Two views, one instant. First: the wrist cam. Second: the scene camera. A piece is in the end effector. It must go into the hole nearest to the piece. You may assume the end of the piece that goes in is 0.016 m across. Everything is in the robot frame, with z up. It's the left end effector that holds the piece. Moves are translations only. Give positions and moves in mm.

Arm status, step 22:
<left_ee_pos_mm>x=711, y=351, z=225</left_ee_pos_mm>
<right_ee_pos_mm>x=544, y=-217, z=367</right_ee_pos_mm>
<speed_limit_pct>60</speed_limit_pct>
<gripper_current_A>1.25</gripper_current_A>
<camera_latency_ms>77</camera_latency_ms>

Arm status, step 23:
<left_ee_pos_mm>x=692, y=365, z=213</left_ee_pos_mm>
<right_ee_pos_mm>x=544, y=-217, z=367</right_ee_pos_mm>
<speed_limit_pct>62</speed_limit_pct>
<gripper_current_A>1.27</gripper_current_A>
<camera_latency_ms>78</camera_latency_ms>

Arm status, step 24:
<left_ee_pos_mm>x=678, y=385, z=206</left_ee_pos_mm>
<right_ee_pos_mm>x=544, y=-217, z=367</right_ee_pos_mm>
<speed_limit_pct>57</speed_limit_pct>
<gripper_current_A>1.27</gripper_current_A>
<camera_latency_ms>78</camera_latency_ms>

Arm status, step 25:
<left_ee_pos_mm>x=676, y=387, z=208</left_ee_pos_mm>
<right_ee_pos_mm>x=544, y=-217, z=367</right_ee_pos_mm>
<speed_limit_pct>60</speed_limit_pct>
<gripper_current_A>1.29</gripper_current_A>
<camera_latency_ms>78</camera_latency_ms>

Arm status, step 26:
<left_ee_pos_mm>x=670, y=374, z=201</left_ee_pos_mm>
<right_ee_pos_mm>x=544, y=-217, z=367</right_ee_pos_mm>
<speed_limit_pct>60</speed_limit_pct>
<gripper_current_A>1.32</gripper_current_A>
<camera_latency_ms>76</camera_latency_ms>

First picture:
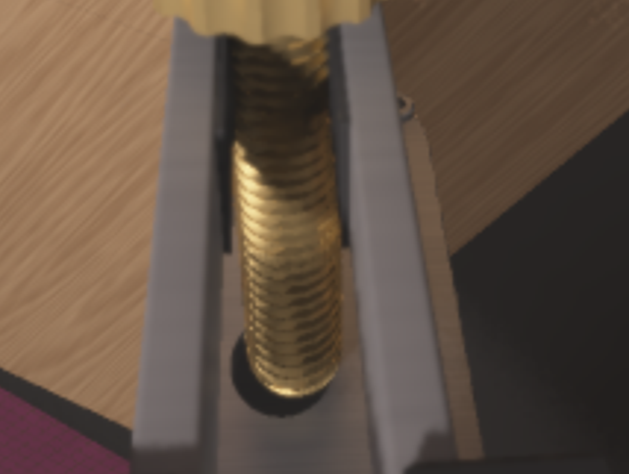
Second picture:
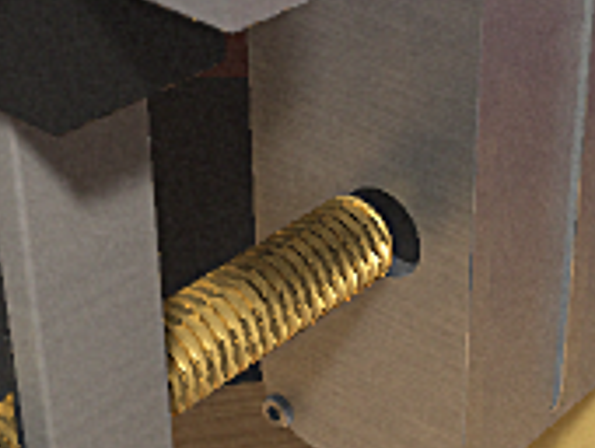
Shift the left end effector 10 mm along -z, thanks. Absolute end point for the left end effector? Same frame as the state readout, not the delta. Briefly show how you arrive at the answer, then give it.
Now at x=670, y=374, z=201
Move by x=0, y=0, z=-10
x: 670 + 0 = 670
y: 374 + 0 = 374
z: 201 - 10 = 191
So: x=670, y=374, z=191
